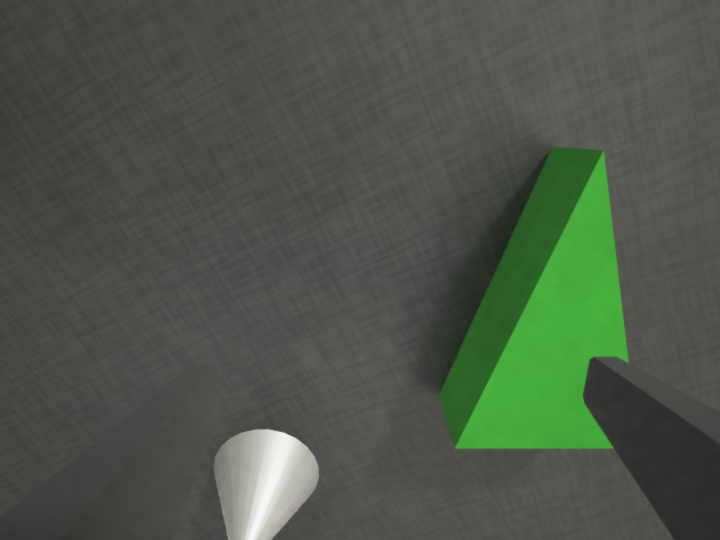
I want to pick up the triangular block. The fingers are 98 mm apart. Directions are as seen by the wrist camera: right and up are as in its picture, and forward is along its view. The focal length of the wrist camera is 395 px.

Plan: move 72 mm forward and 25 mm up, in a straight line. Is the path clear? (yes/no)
no

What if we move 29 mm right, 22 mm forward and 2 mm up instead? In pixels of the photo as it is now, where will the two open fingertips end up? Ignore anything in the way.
[332, 358] and [635, 352]

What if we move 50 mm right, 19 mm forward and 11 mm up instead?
[399, 331] and [710, 325]

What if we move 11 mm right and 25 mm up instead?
[261, 291] and [627, 283]
